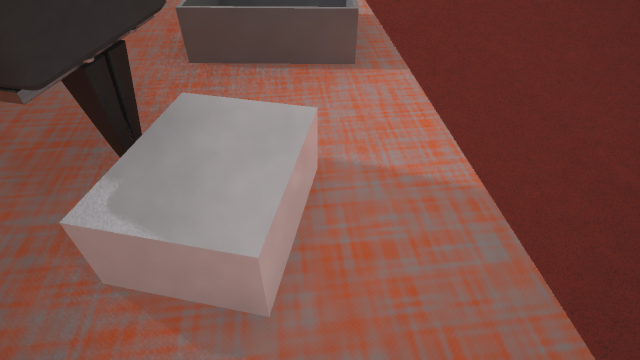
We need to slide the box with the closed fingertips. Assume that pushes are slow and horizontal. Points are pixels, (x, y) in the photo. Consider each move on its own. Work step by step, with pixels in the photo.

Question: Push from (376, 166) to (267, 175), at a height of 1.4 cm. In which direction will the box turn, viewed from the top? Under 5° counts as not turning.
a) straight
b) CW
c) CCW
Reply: Center of mass: (219, 188)
Looking along the push, its line passes 1.5 cm right of the center of mass.
Pushing on the right turns it counterclockwise.
Answer: c

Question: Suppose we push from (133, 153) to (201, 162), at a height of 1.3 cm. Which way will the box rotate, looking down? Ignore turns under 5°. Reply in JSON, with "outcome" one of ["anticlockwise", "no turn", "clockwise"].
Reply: Center of mass: (219, 188)
Looking along the push, its line passes 2.6 cm left of the center of mass.
Pushing on the left turns it clockwise.
Answer: {"outcome": "clockwise"}

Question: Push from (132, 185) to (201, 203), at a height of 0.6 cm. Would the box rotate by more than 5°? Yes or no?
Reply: Center of mass: (219, 188)
The line of the push goes through the center of mass.
That leaves almost no lever to turn it.
Answer: No
